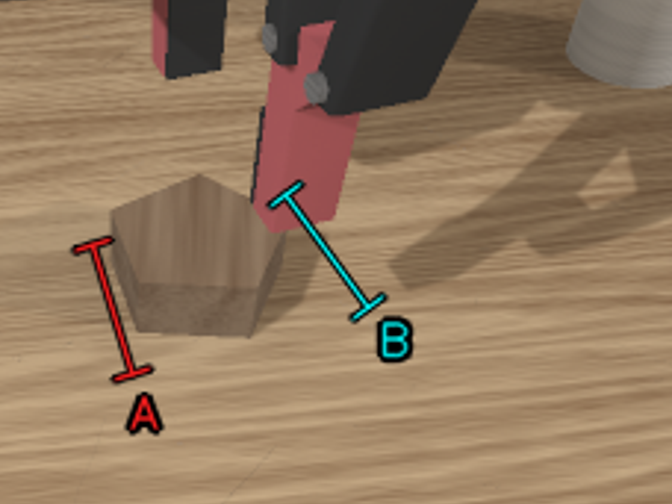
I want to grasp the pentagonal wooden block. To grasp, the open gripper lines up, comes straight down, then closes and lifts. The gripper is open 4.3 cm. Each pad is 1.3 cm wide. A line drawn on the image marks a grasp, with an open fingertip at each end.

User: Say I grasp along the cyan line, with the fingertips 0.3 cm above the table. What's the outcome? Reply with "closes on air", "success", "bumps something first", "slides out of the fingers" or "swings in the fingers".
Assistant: closes on air
